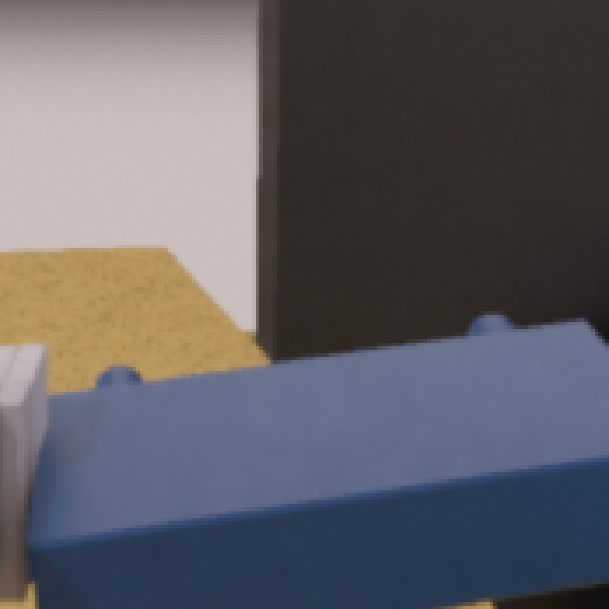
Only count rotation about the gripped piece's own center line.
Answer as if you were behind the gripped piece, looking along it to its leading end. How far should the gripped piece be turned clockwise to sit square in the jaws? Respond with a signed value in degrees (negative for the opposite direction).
7
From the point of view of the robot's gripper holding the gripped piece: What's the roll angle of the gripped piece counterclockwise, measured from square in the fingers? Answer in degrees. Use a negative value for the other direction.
7
